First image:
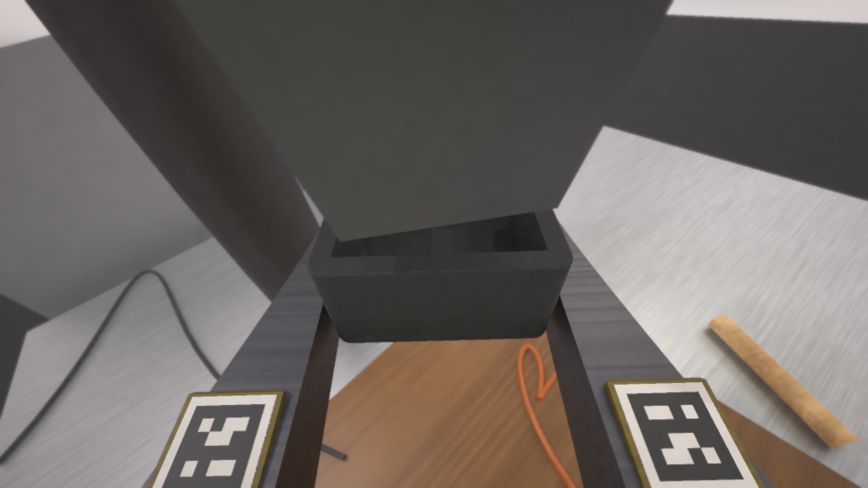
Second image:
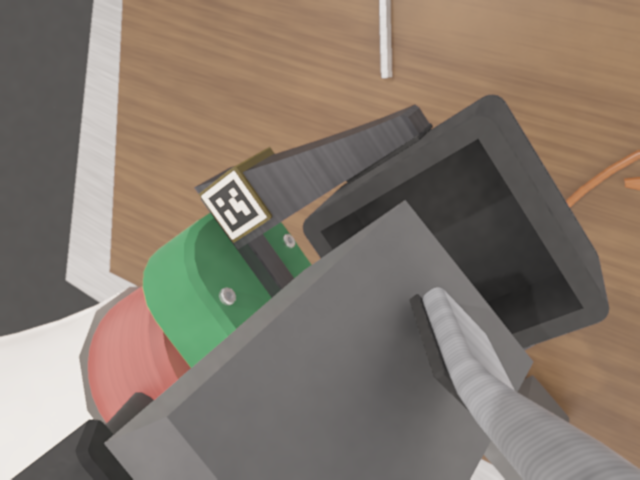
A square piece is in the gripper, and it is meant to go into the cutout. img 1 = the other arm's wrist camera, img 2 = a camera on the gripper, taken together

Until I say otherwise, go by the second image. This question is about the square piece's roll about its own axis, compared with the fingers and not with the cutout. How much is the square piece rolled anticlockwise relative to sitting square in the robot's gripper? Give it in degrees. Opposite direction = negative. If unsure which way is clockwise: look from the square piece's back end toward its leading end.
-2

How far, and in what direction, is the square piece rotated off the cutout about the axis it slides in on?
7 degrees counterclockwise

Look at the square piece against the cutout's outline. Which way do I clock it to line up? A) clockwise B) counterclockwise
A

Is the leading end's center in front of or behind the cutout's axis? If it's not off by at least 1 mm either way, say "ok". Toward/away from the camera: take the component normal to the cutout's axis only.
behind

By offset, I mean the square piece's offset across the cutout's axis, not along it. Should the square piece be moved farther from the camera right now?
No

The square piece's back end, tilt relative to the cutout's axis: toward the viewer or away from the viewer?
away

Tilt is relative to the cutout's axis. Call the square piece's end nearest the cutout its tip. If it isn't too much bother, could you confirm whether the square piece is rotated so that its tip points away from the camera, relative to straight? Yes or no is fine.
No

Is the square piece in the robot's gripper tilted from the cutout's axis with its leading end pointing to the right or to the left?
right

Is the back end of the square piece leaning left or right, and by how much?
Left, 13°
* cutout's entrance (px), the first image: (437, 190)
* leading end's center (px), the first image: (433, 142)
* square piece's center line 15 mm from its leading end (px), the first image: (428, 67)
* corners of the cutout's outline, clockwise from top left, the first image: (362, 150), (509, 145), (548, 250), (330, 257)
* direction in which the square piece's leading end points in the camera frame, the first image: [0.04, 0.44, 0.90]
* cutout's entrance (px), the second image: (442, 267)
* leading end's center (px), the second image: (404, 310)
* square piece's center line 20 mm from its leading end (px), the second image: (347, 376)
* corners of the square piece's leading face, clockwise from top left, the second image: (304, 270), (405, 200), (533, 361), (403, 393)
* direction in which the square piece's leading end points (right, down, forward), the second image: [0.60, -0.50, 0.63]
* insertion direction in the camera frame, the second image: [0.37, -0.39, 0.85]
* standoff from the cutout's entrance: 14.9 mm
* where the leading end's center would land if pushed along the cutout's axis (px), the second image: (419, 276)
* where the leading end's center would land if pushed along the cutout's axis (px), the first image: (436, 206)

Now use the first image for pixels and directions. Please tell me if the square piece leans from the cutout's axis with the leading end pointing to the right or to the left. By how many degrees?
1° right
